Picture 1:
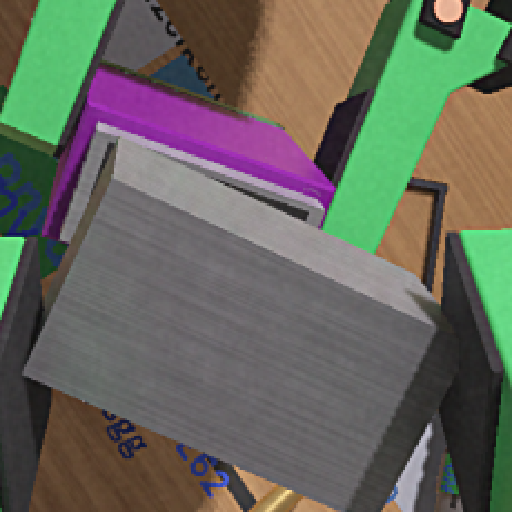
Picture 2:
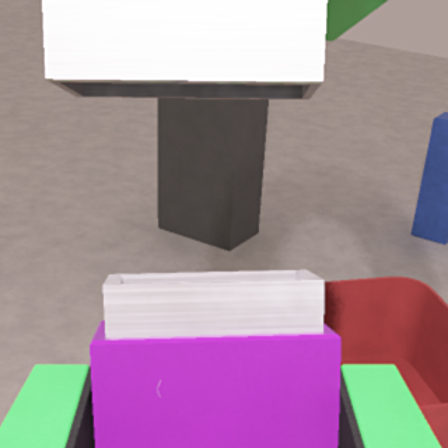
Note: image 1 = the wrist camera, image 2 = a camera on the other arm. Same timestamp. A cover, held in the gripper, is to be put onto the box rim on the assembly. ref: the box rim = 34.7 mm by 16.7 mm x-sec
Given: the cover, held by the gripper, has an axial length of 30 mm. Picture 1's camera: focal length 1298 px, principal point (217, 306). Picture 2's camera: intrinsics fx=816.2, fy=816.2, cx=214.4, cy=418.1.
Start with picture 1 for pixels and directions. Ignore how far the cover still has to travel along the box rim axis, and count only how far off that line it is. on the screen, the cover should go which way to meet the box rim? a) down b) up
b

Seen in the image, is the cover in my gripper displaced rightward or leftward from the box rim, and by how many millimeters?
Rightward, 2.8 mm

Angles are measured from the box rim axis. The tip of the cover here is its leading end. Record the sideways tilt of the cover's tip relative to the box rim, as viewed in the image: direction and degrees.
Right, 2°

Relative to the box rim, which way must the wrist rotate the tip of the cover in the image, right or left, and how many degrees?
Left, 2 degrees

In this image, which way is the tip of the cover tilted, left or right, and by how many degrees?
Right, 2 degrees

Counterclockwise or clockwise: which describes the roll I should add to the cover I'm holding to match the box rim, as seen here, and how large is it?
Counterclockwise, 6°.

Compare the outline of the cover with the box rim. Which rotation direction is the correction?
Counterclockwise

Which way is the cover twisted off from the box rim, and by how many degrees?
Clockwise, 6°

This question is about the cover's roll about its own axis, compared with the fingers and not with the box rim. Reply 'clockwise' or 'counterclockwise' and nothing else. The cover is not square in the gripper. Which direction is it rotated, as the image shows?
clockwise
